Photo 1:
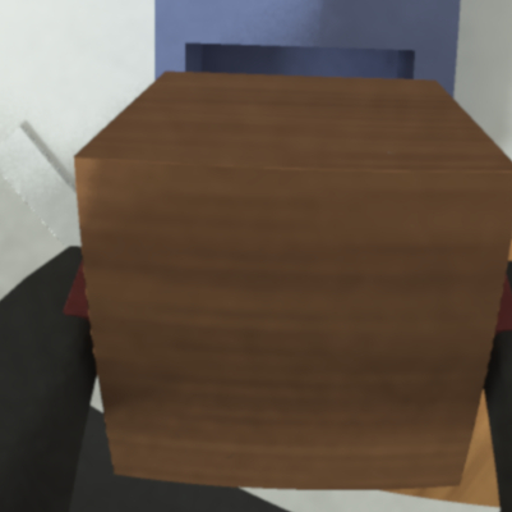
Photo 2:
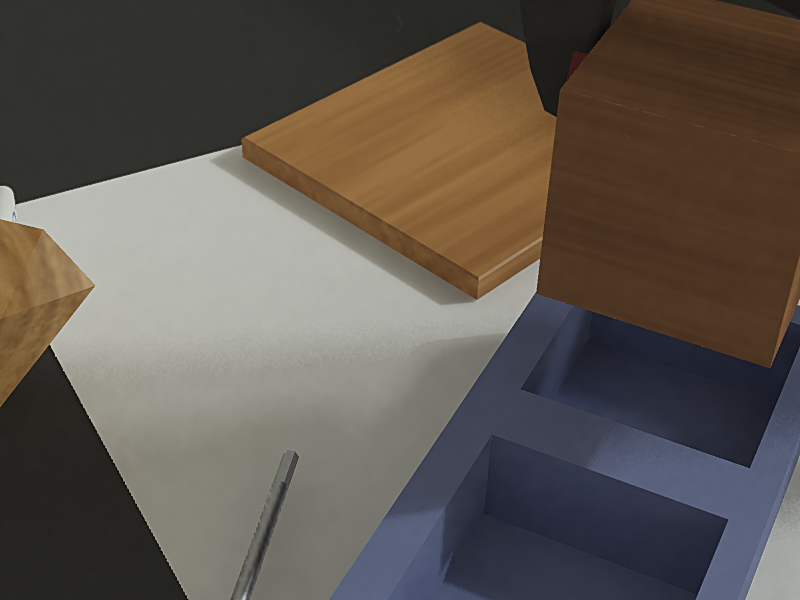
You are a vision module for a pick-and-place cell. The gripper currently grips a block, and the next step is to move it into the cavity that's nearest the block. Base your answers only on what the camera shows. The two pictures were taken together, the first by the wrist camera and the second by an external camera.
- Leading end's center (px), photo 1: (296, 202)
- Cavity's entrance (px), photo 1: (296, 157)
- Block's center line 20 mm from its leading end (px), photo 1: (294, 250)
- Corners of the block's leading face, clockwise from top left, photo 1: (165, 70), (435, 79), (412, 313), (173, 305)
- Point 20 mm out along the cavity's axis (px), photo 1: (295, 189)
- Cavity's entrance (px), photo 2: (668, 357)
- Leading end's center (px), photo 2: (685, 264)
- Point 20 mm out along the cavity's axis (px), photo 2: (682, 288)
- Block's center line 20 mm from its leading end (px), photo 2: (701, 187)
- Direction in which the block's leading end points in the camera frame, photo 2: [-0.03, 0.78, 0.63]
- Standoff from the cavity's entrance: 26.3 mm
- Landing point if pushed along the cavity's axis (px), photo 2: (667, 356)
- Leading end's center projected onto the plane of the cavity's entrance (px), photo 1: (297, 158)

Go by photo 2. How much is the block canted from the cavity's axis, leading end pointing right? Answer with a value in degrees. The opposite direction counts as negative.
0
